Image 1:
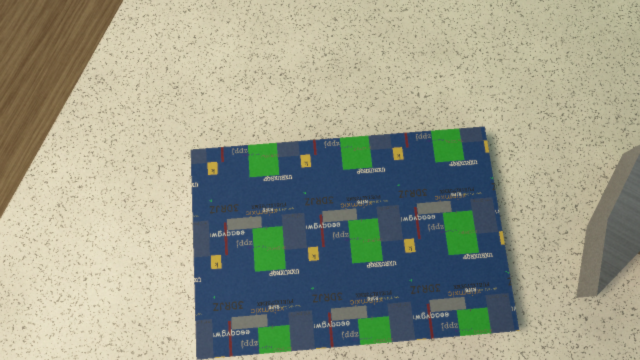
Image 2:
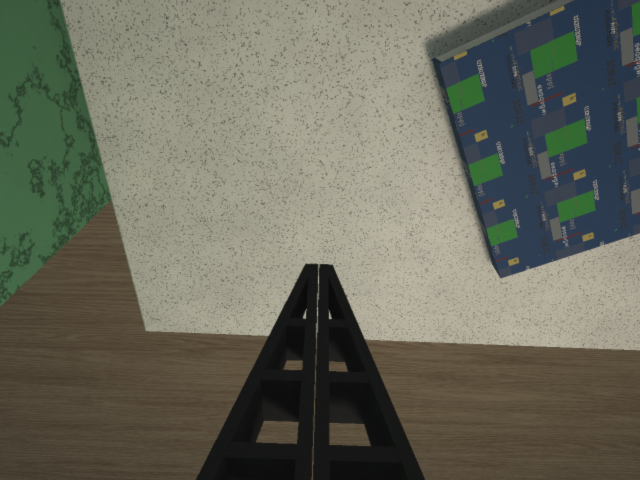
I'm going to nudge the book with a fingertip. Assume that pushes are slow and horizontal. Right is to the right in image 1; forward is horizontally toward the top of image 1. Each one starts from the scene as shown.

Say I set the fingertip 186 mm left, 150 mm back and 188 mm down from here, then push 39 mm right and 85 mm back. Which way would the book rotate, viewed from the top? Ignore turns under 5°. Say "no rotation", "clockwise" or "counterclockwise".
counterclockwise

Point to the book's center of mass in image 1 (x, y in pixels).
[347, 239]

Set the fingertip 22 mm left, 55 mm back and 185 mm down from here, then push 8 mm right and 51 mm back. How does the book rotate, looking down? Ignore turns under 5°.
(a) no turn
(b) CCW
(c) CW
c

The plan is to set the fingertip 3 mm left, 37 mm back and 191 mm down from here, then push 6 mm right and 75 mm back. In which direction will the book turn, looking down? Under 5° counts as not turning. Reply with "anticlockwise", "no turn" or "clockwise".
clockwise

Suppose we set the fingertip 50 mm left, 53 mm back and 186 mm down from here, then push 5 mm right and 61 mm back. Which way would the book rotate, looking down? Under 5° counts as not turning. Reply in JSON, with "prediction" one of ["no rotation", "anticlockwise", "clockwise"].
{"prediction": "clockwise"}
